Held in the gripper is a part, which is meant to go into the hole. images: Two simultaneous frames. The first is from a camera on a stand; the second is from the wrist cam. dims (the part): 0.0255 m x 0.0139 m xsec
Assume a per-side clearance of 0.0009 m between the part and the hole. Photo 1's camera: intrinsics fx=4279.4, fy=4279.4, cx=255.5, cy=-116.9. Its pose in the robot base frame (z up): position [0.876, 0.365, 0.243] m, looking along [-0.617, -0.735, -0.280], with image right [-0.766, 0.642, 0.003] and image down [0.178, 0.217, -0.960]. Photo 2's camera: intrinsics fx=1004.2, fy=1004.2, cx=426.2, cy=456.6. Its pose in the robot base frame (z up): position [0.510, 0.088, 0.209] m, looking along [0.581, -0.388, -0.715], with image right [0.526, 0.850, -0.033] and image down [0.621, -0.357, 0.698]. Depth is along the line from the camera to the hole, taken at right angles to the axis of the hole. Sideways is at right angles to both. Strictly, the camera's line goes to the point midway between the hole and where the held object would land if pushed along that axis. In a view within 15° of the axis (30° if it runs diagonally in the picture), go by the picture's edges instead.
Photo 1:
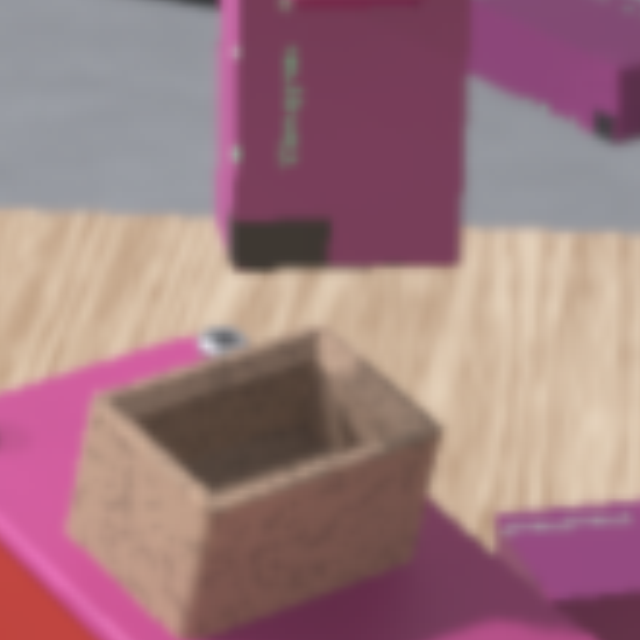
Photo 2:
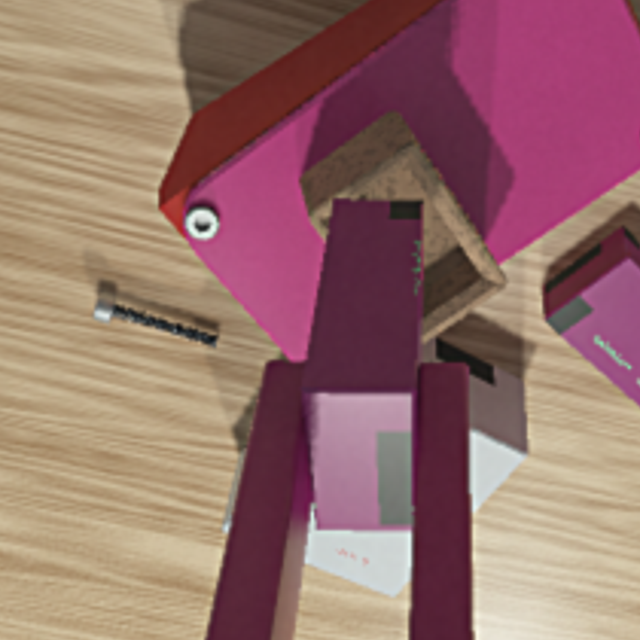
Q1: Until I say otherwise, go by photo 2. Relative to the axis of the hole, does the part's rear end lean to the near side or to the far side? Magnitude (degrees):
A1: Far side, 3°

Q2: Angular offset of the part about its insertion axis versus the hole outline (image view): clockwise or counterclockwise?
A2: clockwise

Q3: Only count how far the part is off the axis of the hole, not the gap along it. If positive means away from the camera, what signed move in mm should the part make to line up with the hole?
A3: +8.2 mm

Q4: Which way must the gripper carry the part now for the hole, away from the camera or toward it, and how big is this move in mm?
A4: Away from the camera, 8.2 mm.

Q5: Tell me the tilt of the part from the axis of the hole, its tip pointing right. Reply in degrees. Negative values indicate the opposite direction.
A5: +14
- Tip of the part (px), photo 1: (336, 247)
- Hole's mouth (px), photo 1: (269, 412)
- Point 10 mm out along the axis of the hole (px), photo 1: (286, 338)
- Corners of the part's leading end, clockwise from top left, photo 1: (220, 229), (434, 223), (455, 266), (235, 273)
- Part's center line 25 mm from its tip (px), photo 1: (343, 35)
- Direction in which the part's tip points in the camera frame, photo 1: [-0.02, 0.96, 0.29]
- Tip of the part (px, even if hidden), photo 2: (380, 268)
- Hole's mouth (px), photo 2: (412, 252)
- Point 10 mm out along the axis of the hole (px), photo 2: (423, 276)
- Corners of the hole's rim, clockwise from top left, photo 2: (334, 220), (408, 168), (485, 282), (417, 328)
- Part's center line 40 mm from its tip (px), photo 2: (365, 430)
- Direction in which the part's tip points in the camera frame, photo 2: [0.02, -0.68, 0.73]
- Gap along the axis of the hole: 16.8 mm
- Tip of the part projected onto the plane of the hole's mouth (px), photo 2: (364, 227)
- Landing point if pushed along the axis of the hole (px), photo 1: (309, 370)

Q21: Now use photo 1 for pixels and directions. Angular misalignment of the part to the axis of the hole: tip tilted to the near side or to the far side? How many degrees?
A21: Near side, 10°

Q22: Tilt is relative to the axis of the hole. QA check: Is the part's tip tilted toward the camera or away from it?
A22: The tip is tilted 10° toward the camera.

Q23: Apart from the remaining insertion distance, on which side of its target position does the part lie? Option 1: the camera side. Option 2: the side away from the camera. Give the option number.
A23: 2
